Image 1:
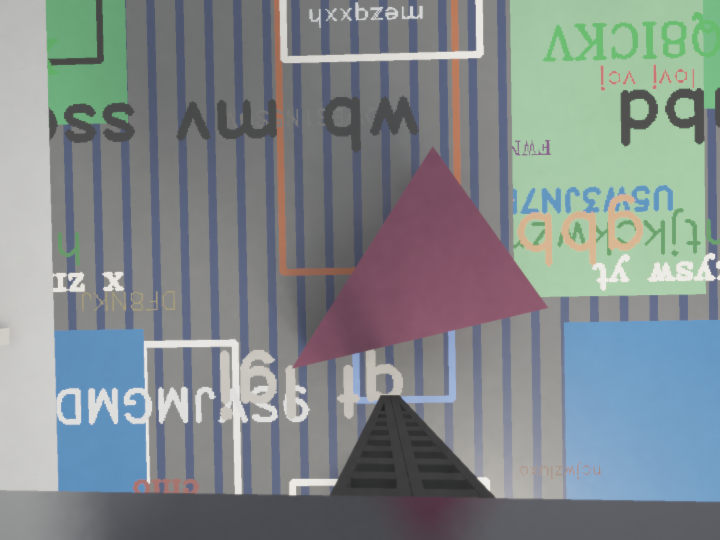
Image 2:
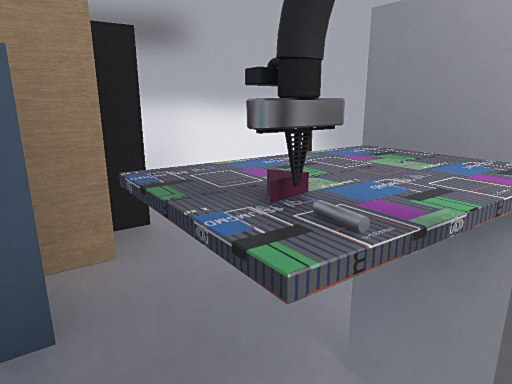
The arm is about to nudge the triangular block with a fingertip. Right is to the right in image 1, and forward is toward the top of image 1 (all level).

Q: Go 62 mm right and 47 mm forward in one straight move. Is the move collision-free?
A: No.
